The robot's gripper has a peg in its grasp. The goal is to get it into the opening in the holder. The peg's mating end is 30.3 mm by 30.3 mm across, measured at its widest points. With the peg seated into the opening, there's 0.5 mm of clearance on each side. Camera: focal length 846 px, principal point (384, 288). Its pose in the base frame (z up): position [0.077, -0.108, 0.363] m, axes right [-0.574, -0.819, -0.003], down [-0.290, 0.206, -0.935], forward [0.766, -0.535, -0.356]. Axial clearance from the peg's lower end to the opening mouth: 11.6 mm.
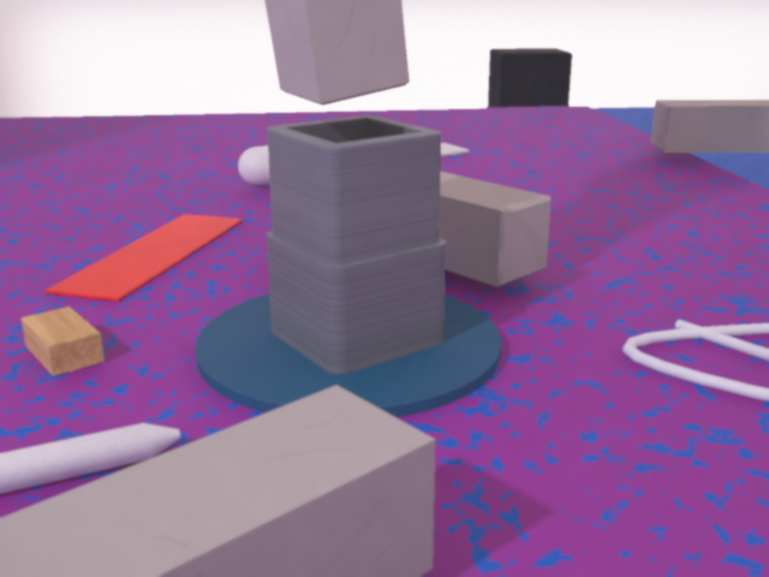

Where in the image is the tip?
(343, 89)
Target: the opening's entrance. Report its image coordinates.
(352, 129)
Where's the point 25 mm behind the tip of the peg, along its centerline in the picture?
(332, 5)
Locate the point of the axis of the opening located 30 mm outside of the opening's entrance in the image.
(351, 28)
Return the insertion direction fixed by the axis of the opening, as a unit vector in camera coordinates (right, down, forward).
[0.00, 0.93, 0.36]
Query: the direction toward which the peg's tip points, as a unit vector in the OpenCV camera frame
[0.12, 0.90, 0.43]
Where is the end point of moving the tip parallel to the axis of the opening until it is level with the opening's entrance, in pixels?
(344, 127)
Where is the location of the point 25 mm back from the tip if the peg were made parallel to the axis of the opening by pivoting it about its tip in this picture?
(342, 4)
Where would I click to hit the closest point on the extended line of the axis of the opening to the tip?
(352, 91)
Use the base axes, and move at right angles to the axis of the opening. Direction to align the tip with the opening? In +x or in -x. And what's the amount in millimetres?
-x, 5 mm
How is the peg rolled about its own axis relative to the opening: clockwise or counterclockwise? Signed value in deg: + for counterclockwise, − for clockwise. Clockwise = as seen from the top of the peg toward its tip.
-6
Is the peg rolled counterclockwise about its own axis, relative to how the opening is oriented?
no
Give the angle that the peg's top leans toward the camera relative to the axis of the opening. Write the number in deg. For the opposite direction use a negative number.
4
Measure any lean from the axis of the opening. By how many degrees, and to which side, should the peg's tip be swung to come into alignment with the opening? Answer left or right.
7 degrees, left
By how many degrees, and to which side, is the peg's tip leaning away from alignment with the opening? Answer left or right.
7 degrees, right
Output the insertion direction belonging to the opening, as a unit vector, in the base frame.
[0.00, 0.00, -1.00]
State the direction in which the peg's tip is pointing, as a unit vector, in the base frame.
[0.00, -0.14, -0.99]
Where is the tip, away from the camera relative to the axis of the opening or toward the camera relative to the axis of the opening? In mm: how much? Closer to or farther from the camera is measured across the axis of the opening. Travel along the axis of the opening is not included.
away, 4 mm
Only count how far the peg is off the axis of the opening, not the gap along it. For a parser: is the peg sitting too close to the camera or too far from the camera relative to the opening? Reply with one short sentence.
It is too far from the camera.
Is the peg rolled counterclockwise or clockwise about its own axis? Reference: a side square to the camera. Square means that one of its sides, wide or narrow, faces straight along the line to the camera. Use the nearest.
counterclockwise
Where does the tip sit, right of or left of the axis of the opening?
left
